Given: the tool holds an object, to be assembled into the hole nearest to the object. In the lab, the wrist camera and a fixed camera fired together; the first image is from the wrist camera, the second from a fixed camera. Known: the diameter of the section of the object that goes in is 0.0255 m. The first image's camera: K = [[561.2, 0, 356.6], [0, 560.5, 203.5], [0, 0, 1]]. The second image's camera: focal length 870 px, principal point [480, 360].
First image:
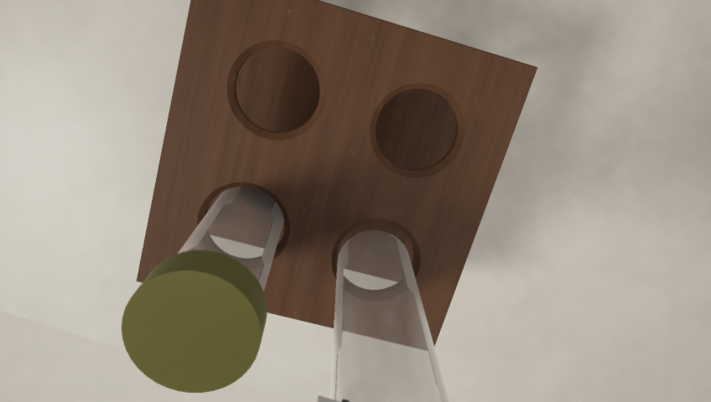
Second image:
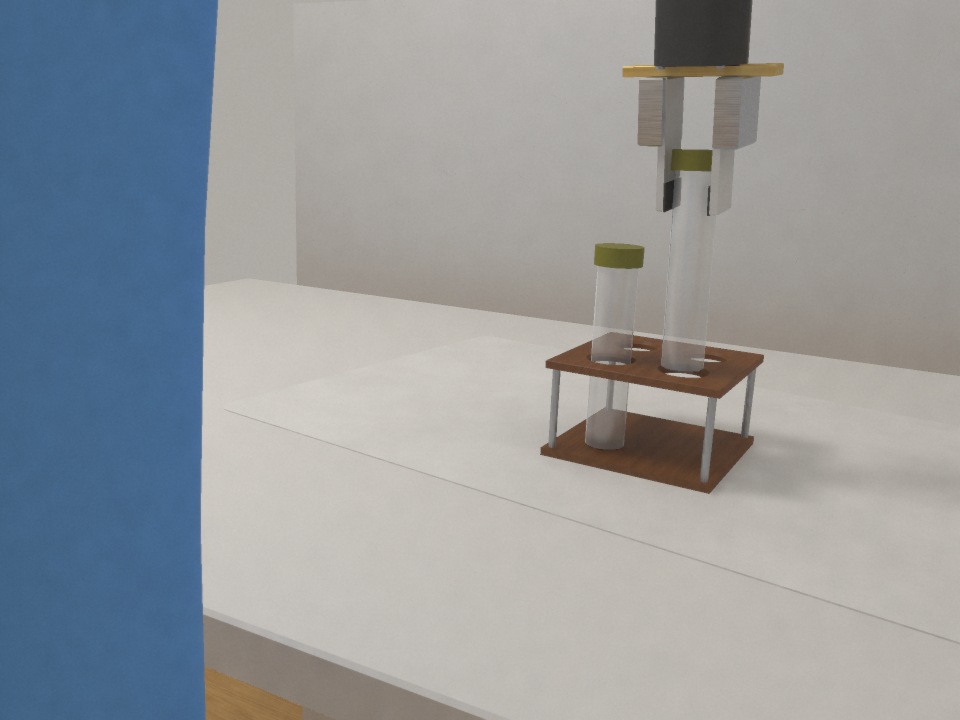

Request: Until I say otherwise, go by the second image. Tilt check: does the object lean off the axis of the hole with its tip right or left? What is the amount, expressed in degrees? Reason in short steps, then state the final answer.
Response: Tip at [682, 367]
50 mm back along its center line: [688, 287]
If it were straight, that would be at [690, 287]
The difference has a component of 1.7 px left
At about 1.7 px/mm, that's 1.7 / 1.7 = 1.0 mm
Its tail end leans asin(1.0 / 50) = 1° that way, so its tip points right
Answer: right, 1°
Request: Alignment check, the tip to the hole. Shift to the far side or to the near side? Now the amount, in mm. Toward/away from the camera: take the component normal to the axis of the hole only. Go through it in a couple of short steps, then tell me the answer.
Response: The second image: tip at [682, 367], hole at [683, 370]
The first image: tip at [373, 263], hole at [376, 260]
Let g be the gap along the axis, d the offset away from the second image's camera, and s the offset to the right in the second image
s ≈ -1.0 mm
In the second image it looks 1.7 mm out along the axis: 0.97 g + 0.24 d = 1.7
In the first image it looks 0.8 mm out along the axis: 0.39 g - 0.91 d + 0.15 s = 0.8
Solving: g = 1.8 mm, d = -0.3 mm
Answer: far side, 0.3 mm
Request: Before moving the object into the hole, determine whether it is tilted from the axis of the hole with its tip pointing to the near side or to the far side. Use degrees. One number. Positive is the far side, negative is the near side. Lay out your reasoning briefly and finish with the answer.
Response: If it were straight, the object would be seen about 76° from end-on
It's seen about 77° from end-on
Its tail end leans 77 - 76 = 1° to the far side, so its tip points to the near side
Answer: -1
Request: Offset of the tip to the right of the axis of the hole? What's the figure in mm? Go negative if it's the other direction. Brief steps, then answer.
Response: Tip at [682, 367], hole at [683, 370]
Gap along the axis ≈ 1.8 mm
Pushed straight in, it lands at [681, 370]
Its miss has a component of 1.7 px left
Scale that way ≈ 1.66 px/mm
Offset = 1.7 / 1.66 = 1.0 mm
Answer: -1.0
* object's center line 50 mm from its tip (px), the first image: [381, 335]
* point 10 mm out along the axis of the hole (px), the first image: [378, 272]
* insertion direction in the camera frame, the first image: [-0.03, -0.29, 0.96]
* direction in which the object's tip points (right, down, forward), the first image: [-0.01, -0.28, 0.96]
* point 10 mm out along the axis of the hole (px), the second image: [685, 354]
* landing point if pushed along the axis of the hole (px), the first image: [373, 261]
